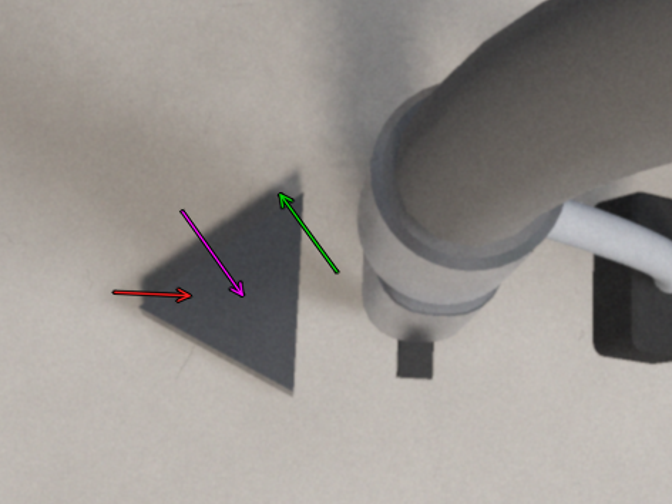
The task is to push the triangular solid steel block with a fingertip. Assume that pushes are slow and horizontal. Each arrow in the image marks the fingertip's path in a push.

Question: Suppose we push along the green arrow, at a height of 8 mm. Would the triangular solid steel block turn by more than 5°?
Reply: Yes.
